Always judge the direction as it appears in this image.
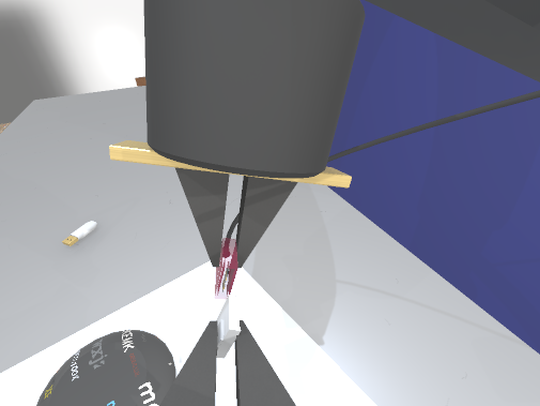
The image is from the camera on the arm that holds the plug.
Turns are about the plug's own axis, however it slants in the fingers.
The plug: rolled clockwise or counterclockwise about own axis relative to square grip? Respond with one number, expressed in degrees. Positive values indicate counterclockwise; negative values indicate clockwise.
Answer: -16
